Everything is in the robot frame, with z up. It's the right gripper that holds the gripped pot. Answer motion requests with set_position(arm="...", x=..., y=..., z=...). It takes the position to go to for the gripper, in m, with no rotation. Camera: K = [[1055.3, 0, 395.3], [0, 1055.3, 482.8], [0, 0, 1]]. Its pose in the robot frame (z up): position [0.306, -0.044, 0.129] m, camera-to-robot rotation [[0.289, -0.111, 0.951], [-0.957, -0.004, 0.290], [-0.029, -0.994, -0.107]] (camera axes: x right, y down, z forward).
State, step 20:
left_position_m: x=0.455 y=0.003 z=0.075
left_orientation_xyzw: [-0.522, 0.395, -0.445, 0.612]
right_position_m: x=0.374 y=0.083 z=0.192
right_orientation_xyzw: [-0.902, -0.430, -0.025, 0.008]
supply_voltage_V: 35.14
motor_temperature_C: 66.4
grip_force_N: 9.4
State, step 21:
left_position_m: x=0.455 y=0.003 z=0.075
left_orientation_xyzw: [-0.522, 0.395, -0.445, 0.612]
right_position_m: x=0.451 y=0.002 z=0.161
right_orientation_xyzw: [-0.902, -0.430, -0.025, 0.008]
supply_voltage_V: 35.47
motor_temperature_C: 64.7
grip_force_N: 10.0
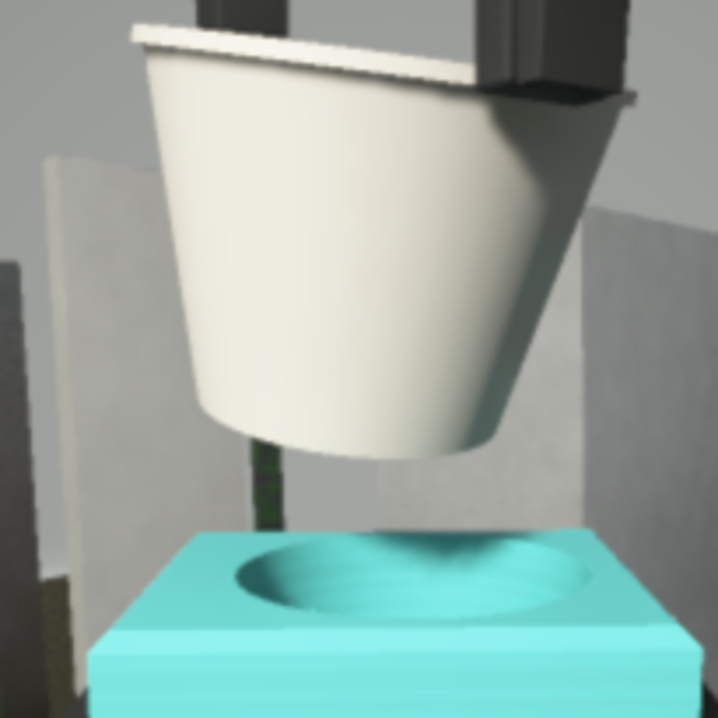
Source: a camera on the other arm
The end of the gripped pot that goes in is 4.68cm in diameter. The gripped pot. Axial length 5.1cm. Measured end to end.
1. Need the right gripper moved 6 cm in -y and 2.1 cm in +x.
set_position(arm="right", x=0.472, y=-0.058, z=0.161)
